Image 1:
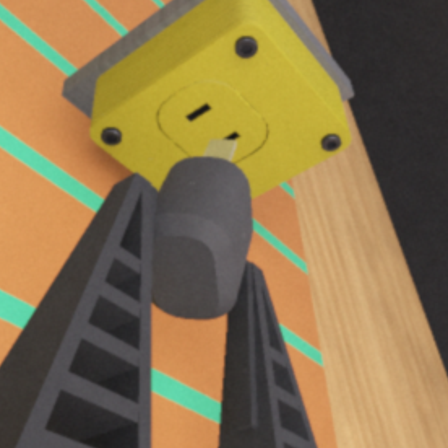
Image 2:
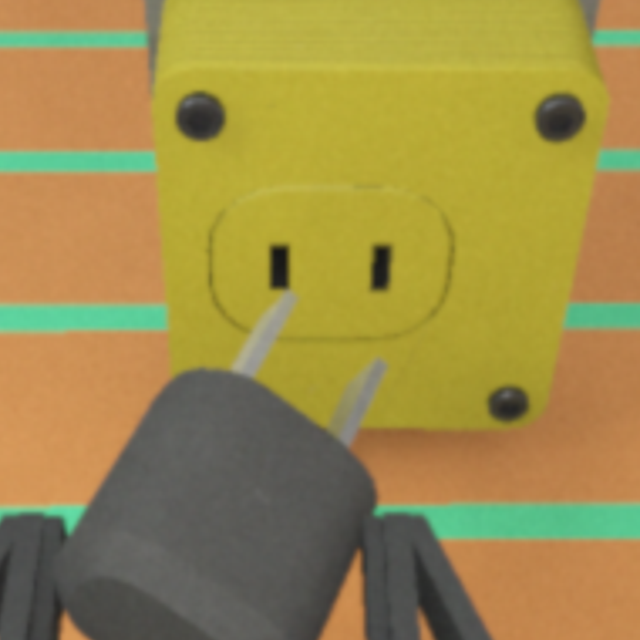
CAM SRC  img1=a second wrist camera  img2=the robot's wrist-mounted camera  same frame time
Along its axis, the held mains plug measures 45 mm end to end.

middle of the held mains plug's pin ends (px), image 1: (225, 164)
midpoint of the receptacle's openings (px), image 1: (213, 126)
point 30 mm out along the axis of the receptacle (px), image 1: (218, 210)
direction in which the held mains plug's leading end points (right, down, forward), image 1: [0.19, -0.52, 0.83]
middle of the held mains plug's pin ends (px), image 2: (324, 339)
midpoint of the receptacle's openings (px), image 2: (330, 267)
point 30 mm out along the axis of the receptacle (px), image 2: (337, 439)
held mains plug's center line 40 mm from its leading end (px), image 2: (184, 606)
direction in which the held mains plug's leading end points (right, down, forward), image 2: [0.36, -0.69, 0.62]
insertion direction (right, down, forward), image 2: [0.00, -0.73, 0.68]
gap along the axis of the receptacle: 18.1 mm
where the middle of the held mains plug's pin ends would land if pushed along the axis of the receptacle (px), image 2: (321, 241)
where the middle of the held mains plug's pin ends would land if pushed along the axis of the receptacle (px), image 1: (222, 116)
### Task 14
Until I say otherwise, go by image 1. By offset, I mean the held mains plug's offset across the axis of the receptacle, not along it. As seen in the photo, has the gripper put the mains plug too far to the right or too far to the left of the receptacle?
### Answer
It has put it too far to the right.
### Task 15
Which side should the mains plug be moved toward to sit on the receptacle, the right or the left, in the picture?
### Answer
left
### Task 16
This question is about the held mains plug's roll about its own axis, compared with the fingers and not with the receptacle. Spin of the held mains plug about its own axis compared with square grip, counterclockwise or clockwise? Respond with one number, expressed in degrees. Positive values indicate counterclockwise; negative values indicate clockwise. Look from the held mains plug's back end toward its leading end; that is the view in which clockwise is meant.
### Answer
-31
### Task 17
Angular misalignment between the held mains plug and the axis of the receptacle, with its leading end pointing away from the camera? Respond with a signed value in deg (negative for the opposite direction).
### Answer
+17
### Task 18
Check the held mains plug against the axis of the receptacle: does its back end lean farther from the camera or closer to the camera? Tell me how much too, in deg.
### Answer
closer, 17°
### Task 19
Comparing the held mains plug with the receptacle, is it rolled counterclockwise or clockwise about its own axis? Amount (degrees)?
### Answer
clockwise, 31°
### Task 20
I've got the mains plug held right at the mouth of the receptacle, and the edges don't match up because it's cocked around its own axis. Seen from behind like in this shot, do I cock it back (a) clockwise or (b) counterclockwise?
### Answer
b
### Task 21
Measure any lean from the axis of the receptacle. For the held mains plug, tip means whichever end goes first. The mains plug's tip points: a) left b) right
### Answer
b
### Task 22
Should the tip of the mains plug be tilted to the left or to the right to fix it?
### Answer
The tip should be tilted to the left.
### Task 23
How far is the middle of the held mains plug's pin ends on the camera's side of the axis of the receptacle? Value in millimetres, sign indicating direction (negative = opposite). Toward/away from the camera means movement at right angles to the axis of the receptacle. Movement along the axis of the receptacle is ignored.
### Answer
+3.3
